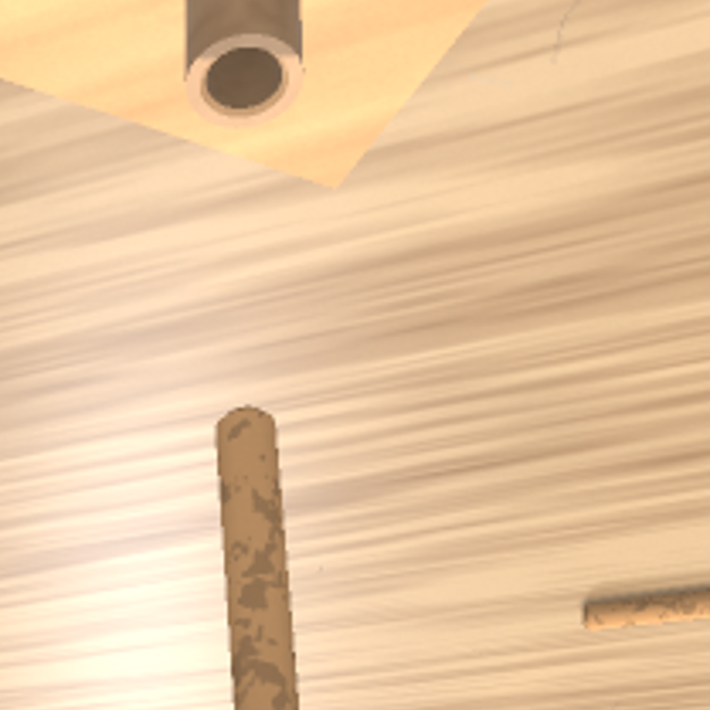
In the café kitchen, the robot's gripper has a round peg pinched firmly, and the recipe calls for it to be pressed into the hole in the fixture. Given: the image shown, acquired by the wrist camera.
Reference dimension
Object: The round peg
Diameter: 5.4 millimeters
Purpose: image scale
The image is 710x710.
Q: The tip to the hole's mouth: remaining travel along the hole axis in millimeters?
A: 37.1 mm
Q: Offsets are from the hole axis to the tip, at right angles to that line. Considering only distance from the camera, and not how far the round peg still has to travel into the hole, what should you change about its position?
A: Move it closer to the camera
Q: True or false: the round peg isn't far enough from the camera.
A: False
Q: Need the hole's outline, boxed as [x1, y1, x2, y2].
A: [205, 51, 282, 112]
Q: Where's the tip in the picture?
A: [244, 417]
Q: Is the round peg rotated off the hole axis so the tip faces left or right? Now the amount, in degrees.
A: Left, 3°
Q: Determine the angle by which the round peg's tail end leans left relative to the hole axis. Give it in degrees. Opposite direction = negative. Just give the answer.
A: -3
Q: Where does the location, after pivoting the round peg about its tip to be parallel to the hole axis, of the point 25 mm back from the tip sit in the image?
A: [248, 666]
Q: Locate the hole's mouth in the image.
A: [244, 82]
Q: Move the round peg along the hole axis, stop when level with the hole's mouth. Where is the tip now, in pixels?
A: [240, 105]
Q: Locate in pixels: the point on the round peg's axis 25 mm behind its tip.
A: [263, 670]
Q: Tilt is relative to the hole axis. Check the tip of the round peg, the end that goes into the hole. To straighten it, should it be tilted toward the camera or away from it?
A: Away from it
